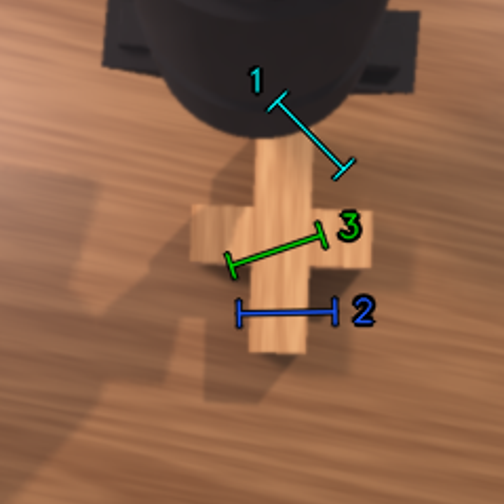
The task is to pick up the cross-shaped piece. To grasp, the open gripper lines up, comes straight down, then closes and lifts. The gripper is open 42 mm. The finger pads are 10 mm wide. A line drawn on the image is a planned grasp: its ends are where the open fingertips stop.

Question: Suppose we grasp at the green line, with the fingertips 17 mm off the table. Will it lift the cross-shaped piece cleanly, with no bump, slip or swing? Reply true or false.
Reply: false
